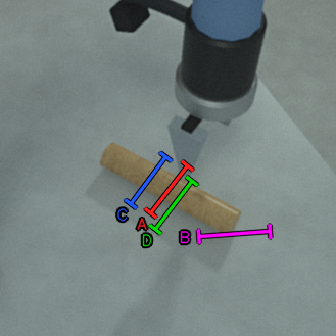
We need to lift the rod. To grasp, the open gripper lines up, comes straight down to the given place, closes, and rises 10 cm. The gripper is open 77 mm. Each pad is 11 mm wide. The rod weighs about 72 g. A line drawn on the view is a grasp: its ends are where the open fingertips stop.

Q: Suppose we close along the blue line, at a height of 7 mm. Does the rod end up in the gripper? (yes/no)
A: yes
